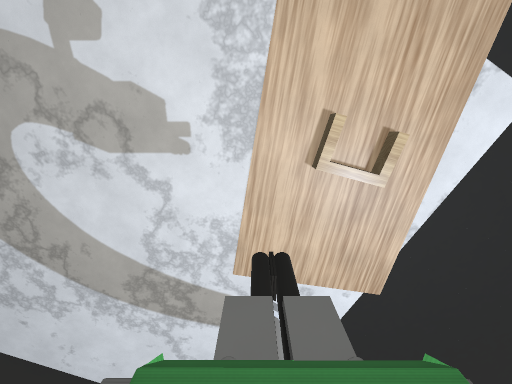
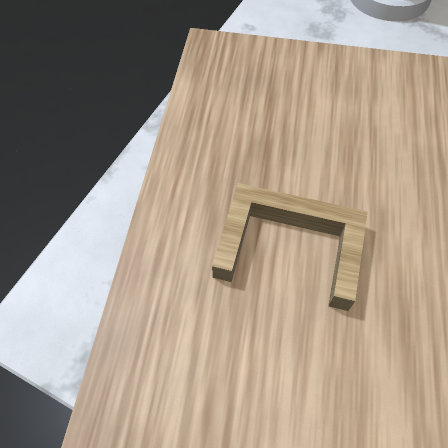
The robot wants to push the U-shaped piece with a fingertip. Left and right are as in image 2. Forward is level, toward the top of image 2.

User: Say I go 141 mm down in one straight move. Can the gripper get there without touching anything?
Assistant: Yes
